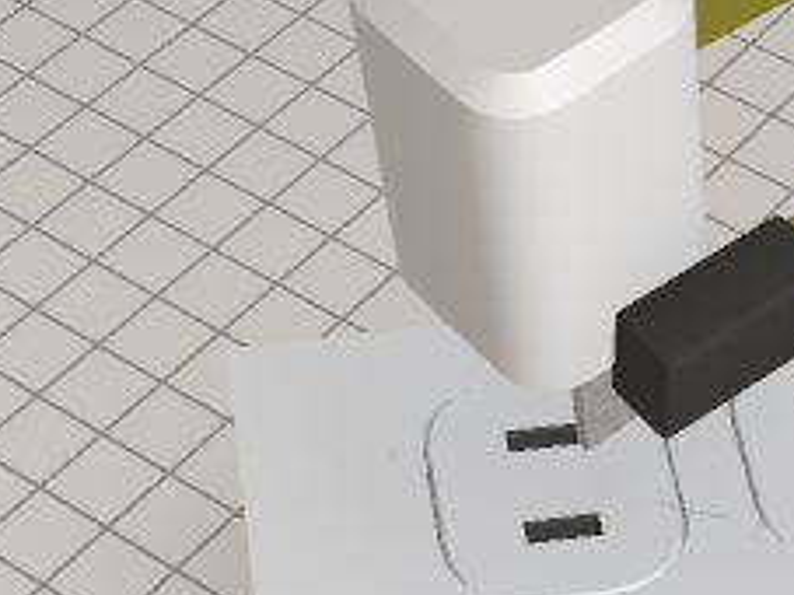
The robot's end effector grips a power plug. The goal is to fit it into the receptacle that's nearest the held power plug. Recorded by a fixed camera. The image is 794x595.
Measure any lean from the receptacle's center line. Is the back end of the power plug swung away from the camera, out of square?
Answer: No
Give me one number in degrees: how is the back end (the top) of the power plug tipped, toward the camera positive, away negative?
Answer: +6°
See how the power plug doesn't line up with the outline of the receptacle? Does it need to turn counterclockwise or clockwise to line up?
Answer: clockwise
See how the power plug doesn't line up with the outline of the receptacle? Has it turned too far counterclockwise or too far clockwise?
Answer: counterclockwise
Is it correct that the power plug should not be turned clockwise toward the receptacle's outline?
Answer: No
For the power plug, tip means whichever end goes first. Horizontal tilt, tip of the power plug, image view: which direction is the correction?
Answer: Left
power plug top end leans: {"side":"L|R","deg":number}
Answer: {"side":"L","deg":4}
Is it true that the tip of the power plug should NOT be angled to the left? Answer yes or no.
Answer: no
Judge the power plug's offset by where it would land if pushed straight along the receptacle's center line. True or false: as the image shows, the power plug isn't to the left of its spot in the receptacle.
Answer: True
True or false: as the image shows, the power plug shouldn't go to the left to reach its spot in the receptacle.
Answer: False
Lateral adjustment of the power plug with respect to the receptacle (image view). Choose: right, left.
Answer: Left
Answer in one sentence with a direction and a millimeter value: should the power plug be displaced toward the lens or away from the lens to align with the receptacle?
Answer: It should be displaced 1.8 mm toward the lens.
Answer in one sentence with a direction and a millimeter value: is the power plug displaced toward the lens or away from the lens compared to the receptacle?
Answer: It is displaced 1.8 mm away from the lens.
